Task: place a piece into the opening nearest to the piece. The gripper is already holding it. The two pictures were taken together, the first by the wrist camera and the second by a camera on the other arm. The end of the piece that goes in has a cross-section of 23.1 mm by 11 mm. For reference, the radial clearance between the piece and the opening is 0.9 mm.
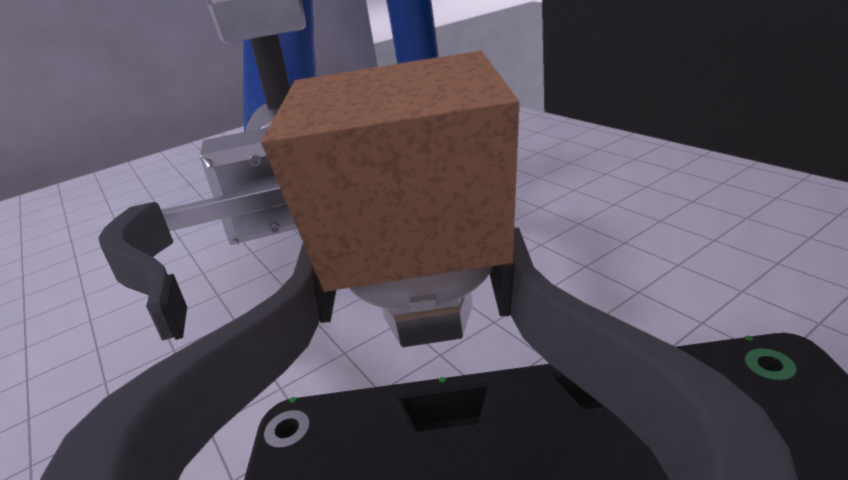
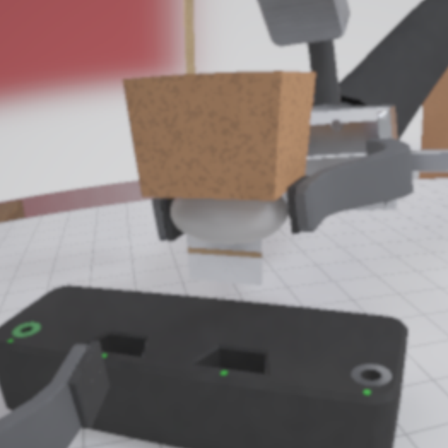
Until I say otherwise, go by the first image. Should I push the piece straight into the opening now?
Yes. It's lined up and straight, so push it straight in.
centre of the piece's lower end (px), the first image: [430, 328]
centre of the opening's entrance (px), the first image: [445, 407]
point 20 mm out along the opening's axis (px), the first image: [436, 353]
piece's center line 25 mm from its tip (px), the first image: [415, 244]
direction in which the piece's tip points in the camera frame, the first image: [0.14, 0.84, 0.52]
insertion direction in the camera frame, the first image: [0.13, 0.85, 0.50]
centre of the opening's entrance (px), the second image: [235, 357]
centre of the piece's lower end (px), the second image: [231, 276]
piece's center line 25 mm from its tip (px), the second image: [228, 195]
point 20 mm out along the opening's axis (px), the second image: [231, 302]
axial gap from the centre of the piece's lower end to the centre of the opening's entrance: 28.5 mm
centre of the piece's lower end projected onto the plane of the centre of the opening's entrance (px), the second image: [236, 357]
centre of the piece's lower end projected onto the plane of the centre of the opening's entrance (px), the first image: [443, 408]
